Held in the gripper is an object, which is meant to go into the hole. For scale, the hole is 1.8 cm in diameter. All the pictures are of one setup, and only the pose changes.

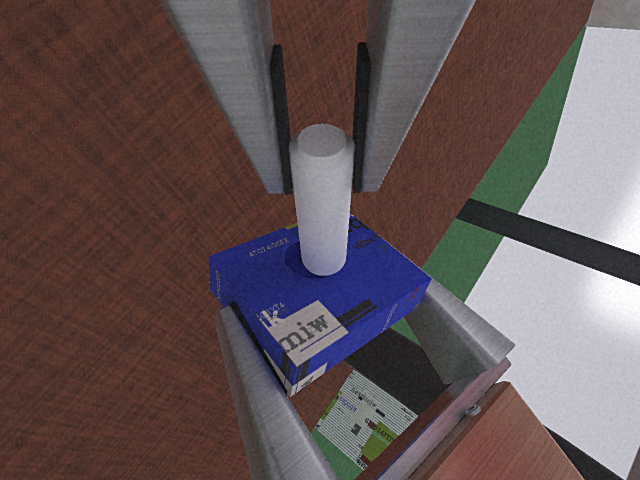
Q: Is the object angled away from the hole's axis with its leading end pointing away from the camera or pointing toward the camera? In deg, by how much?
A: 17.1° away
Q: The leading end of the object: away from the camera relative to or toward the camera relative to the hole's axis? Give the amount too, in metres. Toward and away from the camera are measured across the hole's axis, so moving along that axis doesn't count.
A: 0.0017 m toward

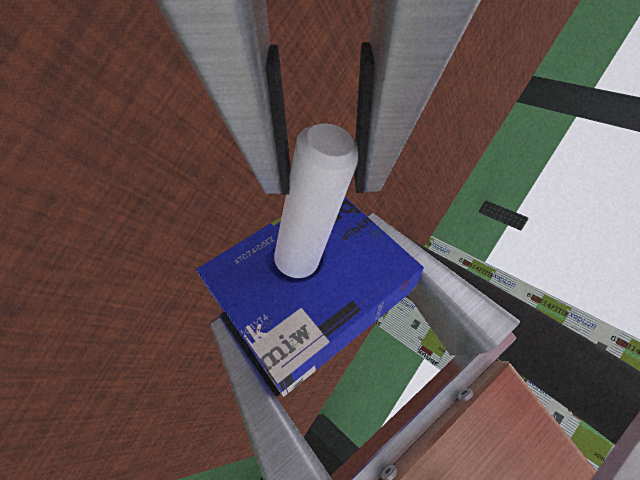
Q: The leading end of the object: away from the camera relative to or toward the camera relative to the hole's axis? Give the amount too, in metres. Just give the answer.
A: 0.0027 m toward

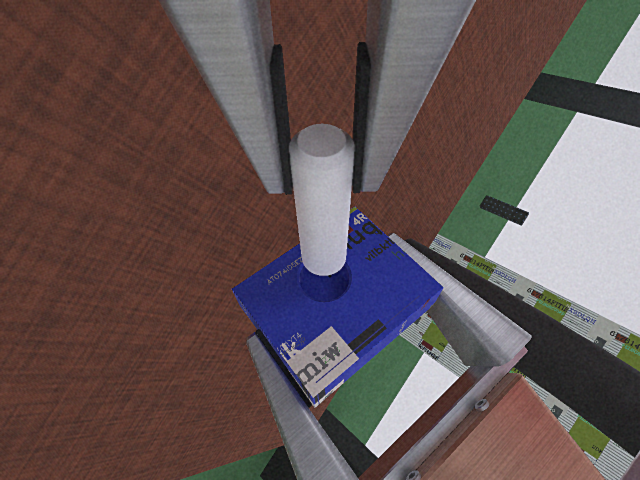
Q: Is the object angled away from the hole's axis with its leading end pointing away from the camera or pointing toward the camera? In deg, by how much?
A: 0.0°
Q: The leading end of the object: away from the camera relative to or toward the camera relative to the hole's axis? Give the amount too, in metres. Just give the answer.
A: 0.0000 m
